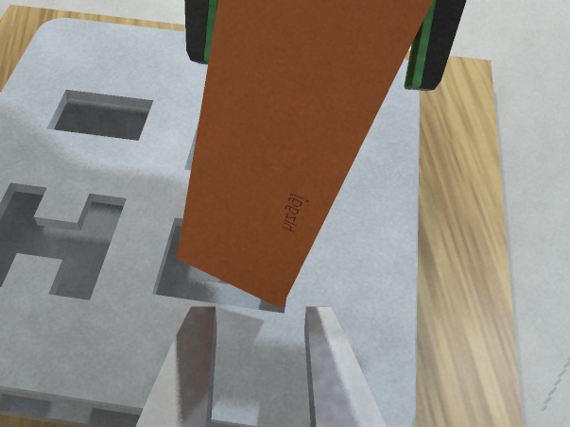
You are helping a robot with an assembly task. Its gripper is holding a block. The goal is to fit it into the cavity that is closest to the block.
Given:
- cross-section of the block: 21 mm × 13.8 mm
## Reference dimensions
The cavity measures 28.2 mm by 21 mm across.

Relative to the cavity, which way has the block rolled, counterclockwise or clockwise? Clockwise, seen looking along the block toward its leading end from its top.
clockwise

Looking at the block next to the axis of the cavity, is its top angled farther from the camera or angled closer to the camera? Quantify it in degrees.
closer, 1.4°

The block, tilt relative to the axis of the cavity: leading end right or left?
left

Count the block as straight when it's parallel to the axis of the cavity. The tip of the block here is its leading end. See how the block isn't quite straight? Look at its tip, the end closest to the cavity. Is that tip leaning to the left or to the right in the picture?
Left

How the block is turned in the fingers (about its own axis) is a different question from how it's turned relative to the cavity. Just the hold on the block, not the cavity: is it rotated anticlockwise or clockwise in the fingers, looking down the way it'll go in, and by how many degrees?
Clockwise, 14.0°

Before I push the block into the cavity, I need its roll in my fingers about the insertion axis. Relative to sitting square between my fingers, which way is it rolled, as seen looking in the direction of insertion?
Clockwise

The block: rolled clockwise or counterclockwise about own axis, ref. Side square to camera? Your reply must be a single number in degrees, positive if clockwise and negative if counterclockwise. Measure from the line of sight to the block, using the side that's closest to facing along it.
8.6

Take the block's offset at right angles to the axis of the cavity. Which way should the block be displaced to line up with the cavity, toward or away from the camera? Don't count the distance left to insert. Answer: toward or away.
away

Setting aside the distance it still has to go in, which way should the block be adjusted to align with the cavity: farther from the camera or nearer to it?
Farther
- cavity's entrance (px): (226, 262)
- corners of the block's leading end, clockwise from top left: (210, 215), (300, 257), (277, 305), (182, 259)
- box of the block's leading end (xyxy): [182, 215, 300, 305]
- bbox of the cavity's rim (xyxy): [151, 217, 296, 313]
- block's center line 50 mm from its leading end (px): (319, 27)
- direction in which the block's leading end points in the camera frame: [-0.21, 0.51, 0.83]

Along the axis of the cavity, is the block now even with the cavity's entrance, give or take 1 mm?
no
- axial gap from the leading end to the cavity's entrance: 15.9 mm
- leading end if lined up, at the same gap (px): (224, 217)
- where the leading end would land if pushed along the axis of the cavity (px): (242, 302)
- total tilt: 10.5°
